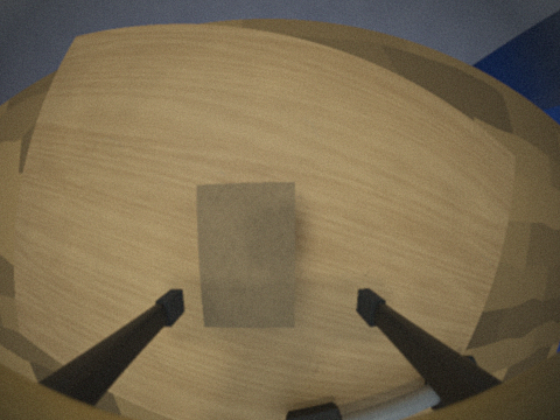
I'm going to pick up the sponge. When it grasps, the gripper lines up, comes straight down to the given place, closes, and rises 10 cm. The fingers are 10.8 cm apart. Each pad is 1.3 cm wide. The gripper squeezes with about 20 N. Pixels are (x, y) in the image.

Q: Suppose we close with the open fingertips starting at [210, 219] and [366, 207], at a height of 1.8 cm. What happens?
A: A finger hits the sponge on the way in.
